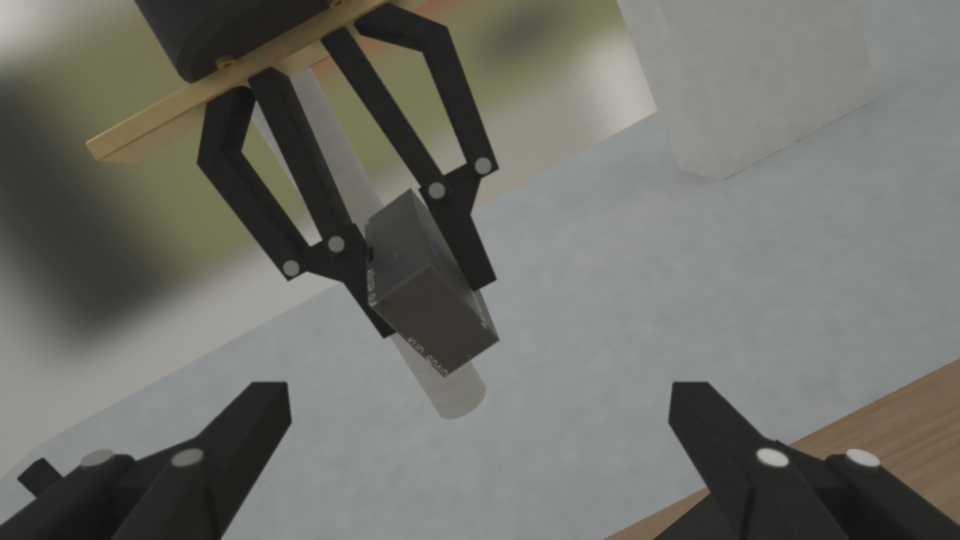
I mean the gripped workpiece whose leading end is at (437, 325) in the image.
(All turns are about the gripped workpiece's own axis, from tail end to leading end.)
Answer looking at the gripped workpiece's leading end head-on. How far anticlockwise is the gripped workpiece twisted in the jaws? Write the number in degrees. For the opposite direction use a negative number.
9
